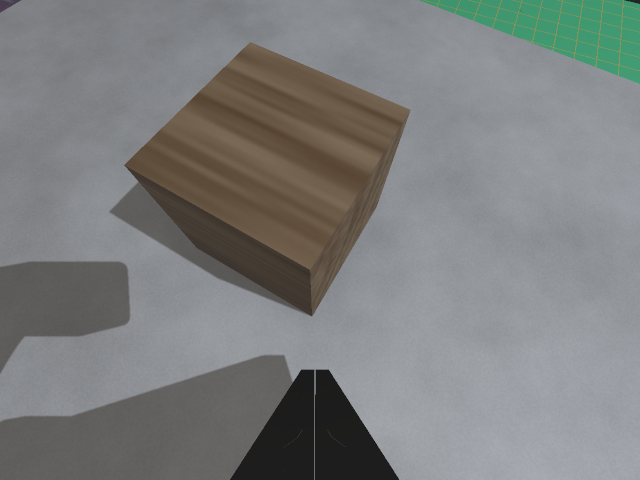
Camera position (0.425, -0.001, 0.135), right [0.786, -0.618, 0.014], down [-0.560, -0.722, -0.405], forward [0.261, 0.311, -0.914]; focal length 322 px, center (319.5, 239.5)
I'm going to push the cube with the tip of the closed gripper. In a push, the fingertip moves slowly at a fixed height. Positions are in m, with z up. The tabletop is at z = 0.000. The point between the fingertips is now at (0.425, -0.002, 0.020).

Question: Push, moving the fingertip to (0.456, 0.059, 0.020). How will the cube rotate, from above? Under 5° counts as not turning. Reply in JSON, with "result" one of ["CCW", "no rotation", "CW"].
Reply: {"result": "CCW"}
